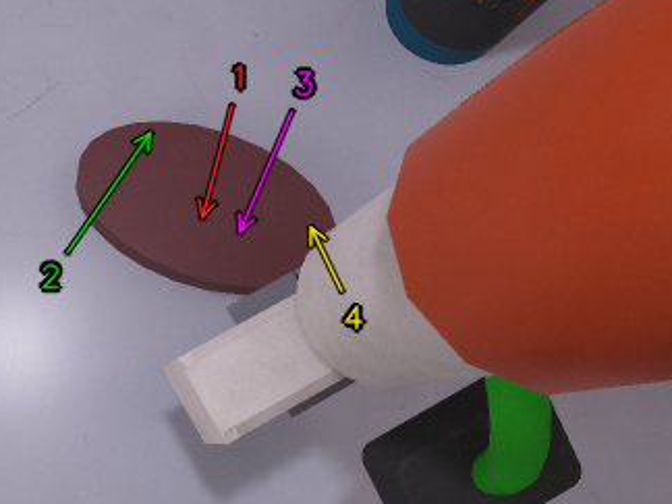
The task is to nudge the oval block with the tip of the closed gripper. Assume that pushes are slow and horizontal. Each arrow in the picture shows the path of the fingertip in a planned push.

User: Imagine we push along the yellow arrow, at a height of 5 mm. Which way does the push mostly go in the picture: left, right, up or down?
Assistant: up

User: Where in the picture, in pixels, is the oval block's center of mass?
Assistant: (201, 207)

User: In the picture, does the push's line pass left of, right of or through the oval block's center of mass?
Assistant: Right of it

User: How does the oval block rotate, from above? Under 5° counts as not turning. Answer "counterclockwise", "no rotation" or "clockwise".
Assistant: counterclockwise
